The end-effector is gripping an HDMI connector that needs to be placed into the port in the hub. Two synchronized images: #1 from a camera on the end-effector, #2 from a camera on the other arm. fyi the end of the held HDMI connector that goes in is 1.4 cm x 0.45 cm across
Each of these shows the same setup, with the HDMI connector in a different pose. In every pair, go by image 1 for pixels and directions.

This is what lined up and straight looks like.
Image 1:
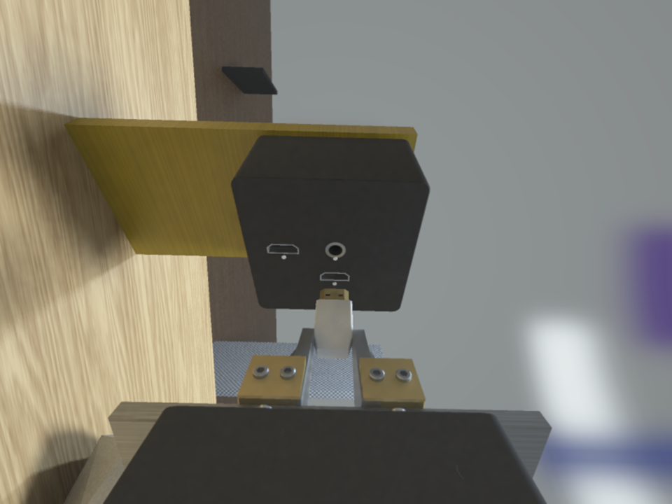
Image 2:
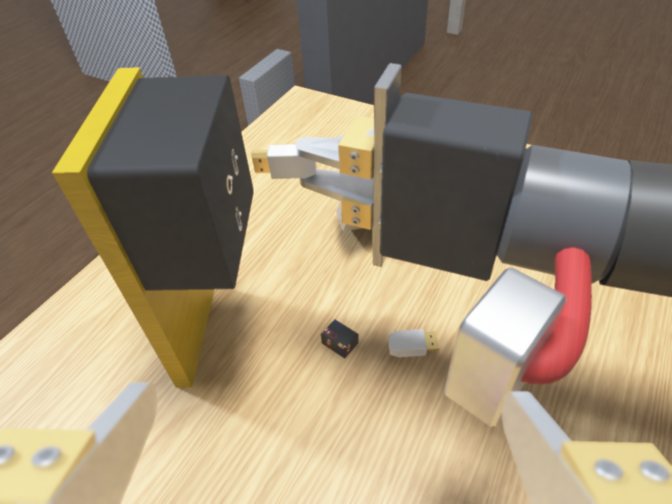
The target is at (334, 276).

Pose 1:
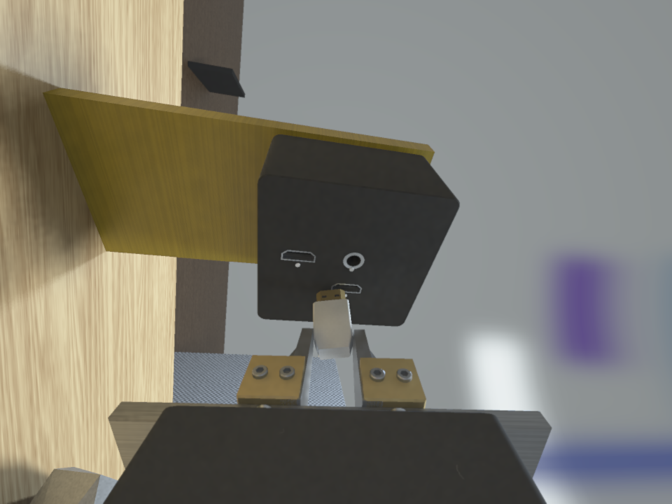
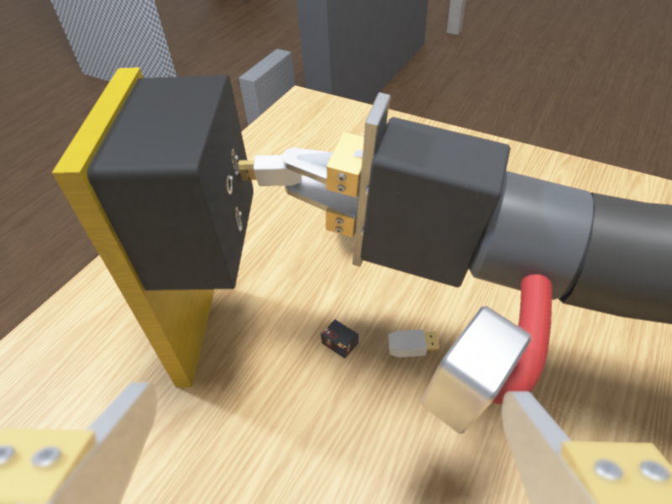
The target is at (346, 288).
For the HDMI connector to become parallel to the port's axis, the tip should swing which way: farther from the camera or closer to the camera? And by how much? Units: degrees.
0°
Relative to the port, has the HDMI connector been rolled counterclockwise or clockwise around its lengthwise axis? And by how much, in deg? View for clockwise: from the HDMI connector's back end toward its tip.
14° counterclockwise
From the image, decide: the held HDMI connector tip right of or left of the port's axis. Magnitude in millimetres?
8 mm left
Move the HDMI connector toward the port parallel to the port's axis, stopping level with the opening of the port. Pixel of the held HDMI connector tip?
(330, 290)
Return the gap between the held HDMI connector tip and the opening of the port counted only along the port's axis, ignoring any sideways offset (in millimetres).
2

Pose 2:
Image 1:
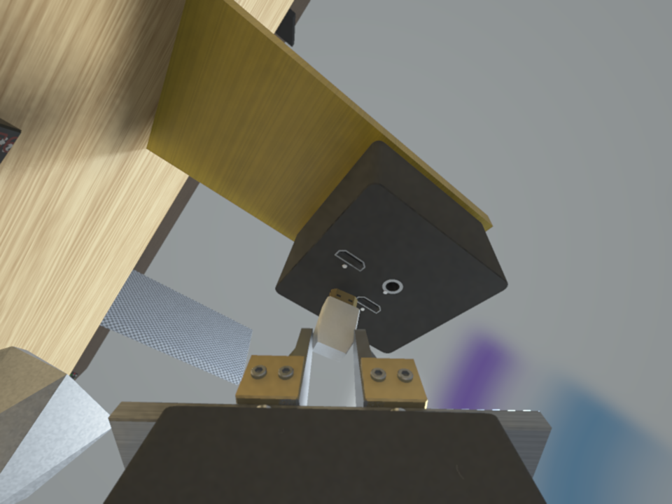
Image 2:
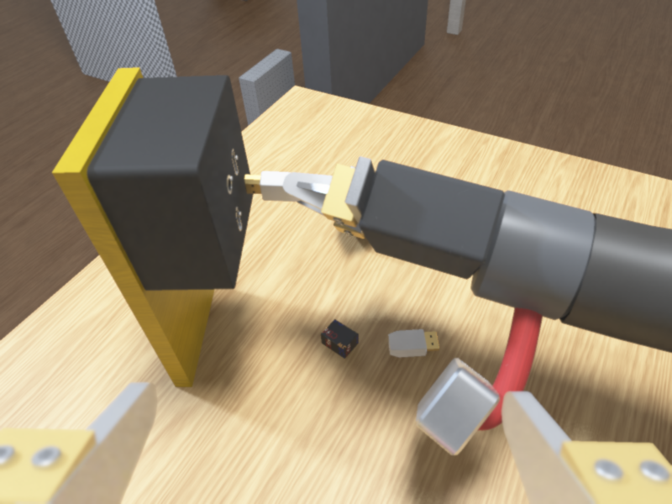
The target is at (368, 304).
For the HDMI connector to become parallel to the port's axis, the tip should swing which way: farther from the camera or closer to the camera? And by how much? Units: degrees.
3° closer
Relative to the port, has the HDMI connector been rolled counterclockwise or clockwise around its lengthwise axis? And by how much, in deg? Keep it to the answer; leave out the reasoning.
15° counterclockwise
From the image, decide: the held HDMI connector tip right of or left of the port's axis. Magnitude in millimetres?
13 mm left
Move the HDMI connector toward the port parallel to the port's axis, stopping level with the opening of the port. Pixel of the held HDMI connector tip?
(345, 289)
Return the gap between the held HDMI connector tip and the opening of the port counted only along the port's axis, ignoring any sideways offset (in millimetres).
3

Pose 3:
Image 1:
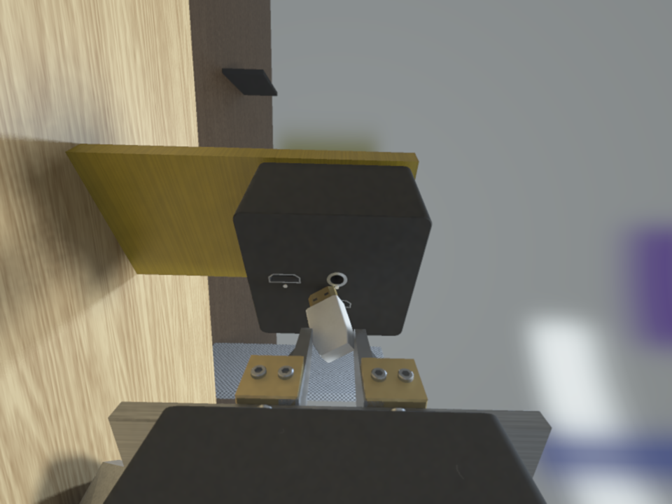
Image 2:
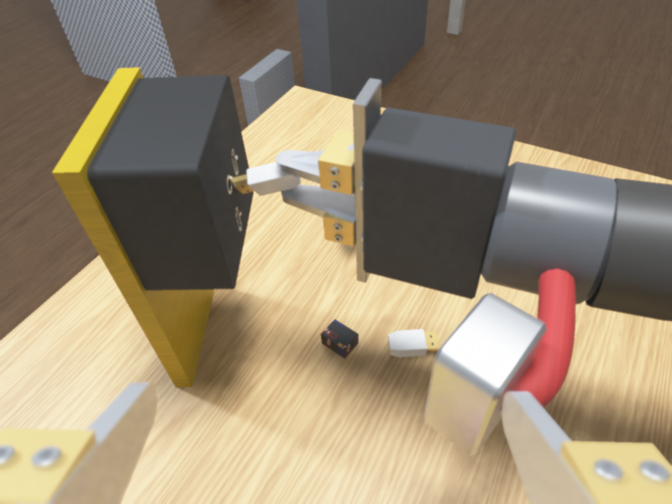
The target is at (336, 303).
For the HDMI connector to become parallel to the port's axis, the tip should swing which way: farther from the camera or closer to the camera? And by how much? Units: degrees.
1° closer
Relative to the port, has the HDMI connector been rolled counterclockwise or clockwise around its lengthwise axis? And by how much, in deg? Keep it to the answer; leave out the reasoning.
26° counterclockwise
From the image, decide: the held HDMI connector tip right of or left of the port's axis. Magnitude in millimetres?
8 mm left
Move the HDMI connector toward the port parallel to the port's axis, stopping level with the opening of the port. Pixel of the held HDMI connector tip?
(321, 289)
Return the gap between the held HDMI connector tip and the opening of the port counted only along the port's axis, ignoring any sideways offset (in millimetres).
2
